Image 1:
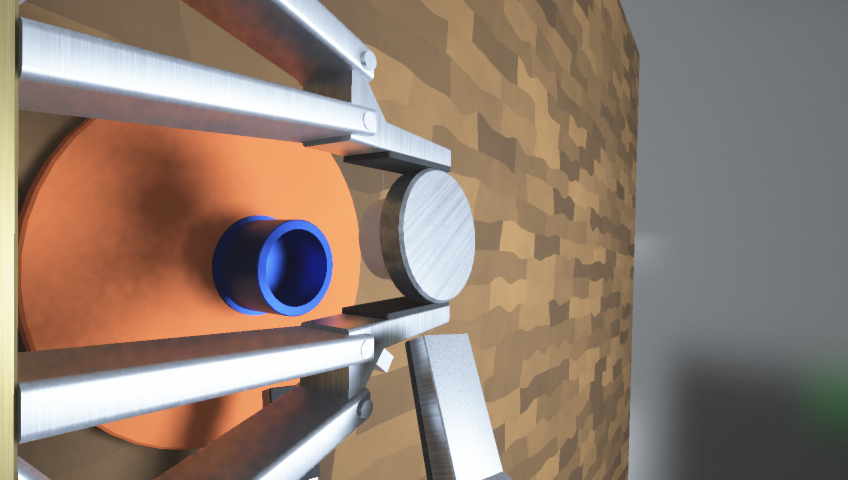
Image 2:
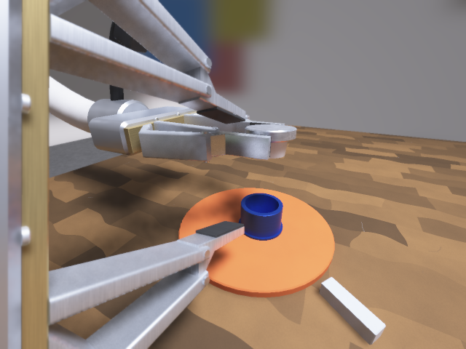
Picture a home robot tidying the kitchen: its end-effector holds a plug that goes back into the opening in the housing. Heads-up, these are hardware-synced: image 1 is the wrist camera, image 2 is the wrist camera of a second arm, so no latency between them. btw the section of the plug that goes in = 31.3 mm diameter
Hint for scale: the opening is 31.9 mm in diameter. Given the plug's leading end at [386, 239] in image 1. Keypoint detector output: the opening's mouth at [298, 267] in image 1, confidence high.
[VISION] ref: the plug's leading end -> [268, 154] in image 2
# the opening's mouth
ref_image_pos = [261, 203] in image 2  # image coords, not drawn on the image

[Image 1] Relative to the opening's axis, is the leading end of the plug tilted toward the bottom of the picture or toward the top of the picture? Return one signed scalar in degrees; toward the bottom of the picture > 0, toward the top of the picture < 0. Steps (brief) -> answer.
Leading end at [386, 239]
20 mm back along its center line: [433, 235]
If it were straight, that would be at [434, 240]
The difference has a component of 4.2 px toward the top of the picture
At about 3.04 px/mm, that's 4.2 / 3.04 = 1.4 mm
Its tail end leans asin(1.4 / 20) = 4° that way, so its leading end points toward the bottom of the picture
So: 4
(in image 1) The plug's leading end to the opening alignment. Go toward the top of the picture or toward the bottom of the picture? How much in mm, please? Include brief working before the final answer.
Leading end at [386, 239], opening at [298, 267]
Gap along the axis ≈ 45.2 mm
Pushed straight in, it lands at [299, 237]
Its miss has a component of 30.0 px toward the top of the picture
Scale that way ≈ 2.45 px/mm
Offset = 30.0 / 2.45 = 12.2 mm
So: down, 12.2 mm
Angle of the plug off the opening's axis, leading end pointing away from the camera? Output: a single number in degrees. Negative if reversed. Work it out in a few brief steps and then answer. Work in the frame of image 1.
Leading end at [386, 239]
20 mm back along its center line: [433, 235]
If it were straight, that would be at [434, 240]
The difference has a component of 1.3 px nearer to the camera
At about 1.63 px/mm, that's 1.3 / 1.63 = 0.8 mm
Its tail end leans asin(0.8 / 20) = 2° that way, so its leading end points further from the camera
So: 2
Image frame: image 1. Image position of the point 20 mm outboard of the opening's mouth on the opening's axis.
[334, 270]
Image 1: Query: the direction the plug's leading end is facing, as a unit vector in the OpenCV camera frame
[-0.81, 0.06, 0.58]
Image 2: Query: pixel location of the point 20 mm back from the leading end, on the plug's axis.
[270, 131]
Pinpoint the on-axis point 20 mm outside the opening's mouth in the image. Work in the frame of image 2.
[263, 184]
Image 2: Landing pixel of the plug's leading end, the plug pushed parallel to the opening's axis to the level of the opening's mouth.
[265, 197]
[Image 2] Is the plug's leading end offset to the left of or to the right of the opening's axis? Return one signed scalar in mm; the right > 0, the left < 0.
3.2
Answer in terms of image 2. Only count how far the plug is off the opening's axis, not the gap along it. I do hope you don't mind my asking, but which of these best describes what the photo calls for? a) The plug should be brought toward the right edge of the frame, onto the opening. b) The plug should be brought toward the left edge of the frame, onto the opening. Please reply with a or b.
b
